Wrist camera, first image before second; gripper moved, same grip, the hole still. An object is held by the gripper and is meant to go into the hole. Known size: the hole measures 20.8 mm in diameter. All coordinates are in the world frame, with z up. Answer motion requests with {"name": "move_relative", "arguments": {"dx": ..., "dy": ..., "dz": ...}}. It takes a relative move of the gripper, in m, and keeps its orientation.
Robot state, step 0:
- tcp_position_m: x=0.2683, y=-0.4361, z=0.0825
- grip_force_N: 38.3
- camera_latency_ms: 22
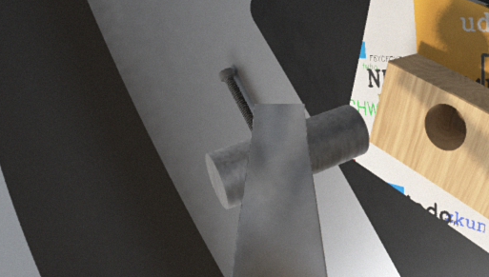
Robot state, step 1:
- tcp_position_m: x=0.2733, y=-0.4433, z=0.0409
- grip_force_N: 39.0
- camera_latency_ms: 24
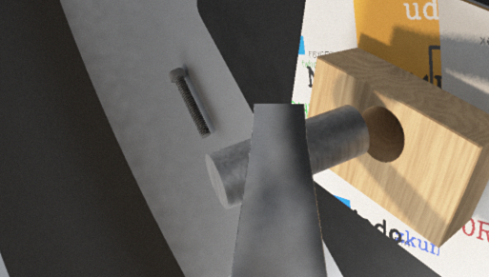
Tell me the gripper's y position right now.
-0.4433
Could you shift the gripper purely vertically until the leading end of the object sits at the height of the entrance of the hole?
{"name": "move_relative", "arguments": {"dx": 0.0000, "dy": 0.0000, "dz": -0.0079}}
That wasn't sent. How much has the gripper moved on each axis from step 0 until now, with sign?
x=0.0050, y=-0.0072, z=-0.0416
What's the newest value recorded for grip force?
39.0 N
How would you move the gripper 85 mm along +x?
{"name": "move_relative", "arguments": {"dx": 0.0850, "dy": 0.0000, "dz": 0.0000}}
